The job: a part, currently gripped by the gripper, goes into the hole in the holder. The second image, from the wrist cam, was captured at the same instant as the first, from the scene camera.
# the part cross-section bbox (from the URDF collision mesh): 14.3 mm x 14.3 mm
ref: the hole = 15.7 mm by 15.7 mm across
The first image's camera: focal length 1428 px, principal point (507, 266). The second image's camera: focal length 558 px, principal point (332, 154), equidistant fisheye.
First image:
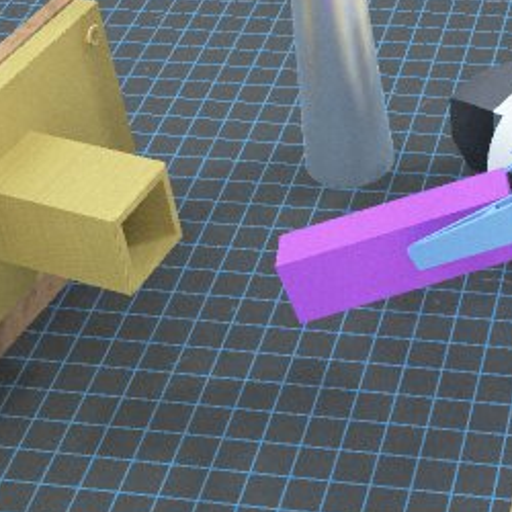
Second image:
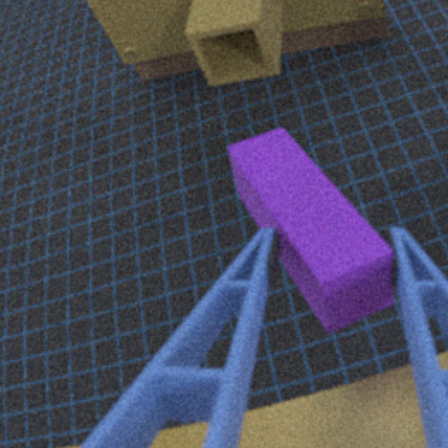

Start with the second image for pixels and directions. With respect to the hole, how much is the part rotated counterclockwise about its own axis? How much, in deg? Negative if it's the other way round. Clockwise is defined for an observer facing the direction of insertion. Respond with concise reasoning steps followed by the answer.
Across its tip, its midline runs from (233, 170) to (286, 151)
Matched to the hole, that would run from (234, 174) to (285, 147)
So it's rolled about 11° clockwise
Final answer: -11
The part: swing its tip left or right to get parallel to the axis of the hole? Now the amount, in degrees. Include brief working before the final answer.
Tip at (259, 161)
30 mm back along its center line: (312, 231)
If it were straight, that would be at (255, 272)
The difference has a component of 51.7 px right
At about 4.73 px/mm, that's 51.7 / 4.73 = 10.9 mm
Its rear end leans asin(10.9 / 30) = 21° that way, so its tip points left
Final answer: right, 21°
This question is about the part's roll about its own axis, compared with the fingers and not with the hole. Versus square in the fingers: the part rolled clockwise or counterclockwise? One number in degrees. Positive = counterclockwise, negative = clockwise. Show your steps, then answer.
Across its tip, its midline runs from (233, 170) to (286, 151)
Square in the fingers, that would run from (232, 168) to (286, 154)
So it's rolled about 5° counterclockwise
Final answer: 5
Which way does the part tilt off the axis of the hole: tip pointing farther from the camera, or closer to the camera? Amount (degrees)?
farther, 25°
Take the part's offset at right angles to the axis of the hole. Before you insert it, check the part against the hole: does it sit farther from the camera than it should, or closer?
Farther
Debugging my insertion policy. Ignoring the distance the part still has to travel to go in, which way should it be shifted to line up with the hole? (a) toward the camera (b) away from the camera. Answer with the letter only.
a
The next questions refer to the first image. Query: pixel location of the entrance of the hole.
(149, 229)
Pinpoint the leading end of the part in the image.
(290, 279)
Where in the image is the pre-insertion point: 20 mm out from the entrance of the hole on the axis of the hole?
(233, 250)
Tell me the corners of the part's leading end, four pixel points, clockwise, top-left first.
(280, 235), (304, 290), (300, 323), (275, 267)
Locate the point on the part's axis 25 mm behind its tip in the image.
(402, 245)
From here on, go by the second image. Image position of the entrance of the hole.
(233, 55)
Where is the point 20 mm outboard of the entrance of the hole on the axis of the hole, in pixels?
(226, 111)
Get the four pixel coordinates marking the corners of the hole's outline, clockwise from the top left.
(196, 39), (253, 28), (269, 70), (215, 80)
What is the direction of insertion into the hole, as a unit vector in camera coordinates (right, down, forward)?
[-0.04, -0.80, 0.60]
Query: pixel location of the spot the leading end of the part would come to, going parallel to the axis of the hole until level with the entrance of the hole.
(264, 78)
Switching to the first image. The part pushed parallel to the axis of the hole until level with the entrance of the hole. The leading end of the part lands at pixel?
(173, 249)
